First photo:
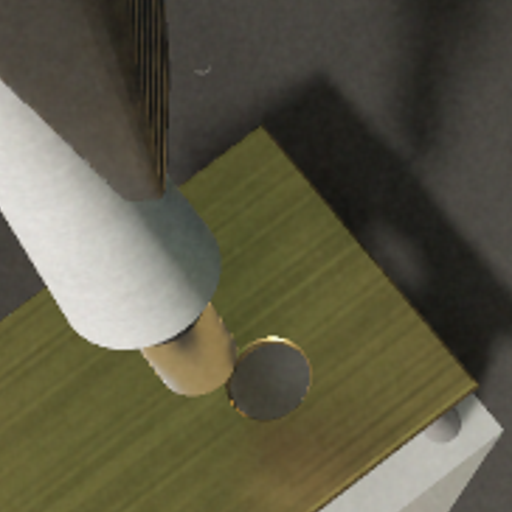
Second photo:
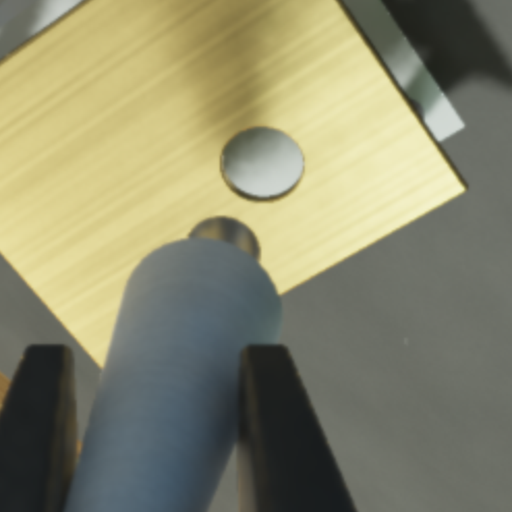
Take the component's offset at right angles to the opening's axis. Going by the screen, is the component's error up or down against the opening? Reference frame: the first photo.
The error is down on the screen.
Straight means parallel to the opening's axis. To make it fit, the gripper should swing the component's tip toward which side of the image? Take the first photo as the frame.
Left
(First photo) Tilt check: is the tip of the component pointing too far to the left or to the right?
right
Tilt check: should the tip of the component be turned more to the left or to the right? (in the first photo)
left
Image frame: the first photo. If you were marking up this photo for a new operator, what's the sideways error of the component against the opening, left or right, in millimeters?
Left, 3.3 mm
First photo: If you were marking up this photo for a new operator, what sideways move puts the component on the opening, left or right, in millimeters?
Right, 3.3 mm
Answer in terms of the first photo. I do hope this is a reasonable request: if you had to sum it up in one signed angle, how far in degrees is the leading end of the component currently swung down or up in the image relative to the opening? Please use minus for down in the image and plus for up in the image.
-9°
